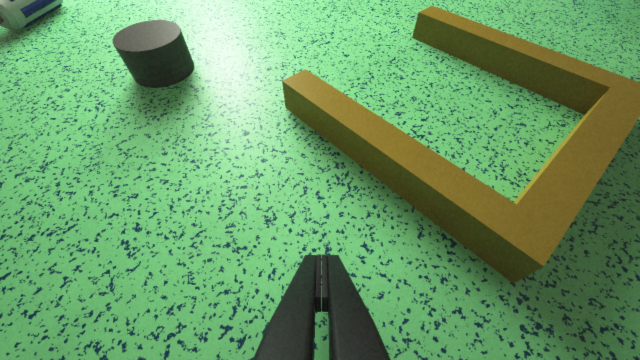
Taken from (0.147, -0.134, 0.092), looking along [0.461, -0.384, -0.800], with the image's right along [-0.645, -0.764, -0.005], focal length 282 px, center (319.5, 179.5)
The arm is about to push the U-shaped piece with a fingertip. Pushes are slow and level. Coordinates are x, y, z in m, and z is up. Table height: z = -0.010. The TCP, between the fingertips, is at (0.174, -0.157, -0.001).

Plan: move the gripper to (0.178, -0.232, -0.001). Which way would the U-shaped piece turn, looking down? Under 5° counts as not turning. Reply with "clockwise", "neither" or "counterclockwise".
neither
